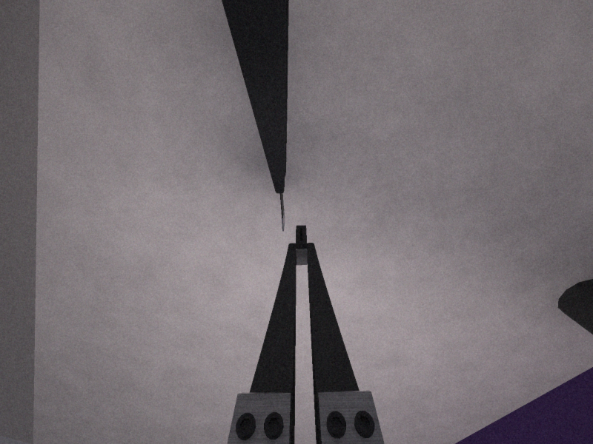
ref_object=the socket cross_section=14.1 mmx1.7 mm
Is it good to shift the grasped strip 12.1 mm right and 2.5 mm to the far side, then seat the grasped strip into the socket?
No. Tilt the grasped strip's rear end 7.9° to the near side, pivoting on its leading end. Then make that move, and guide it straight in.
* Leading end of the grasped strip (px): (283, 226)
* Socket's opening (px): (301, 234)
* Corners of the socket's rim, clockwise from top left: (300, 228), (302, 227), (302, 240), (300, 240)
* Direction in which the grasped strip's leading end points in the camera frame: [0.02, 0.87, 0.49]
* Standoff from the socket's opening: 10.4 mm
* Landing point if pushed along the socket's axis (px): (284, 237)
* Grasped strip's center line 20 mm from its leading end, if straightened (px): (281, 201)
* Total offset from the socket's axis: 12.4 mm
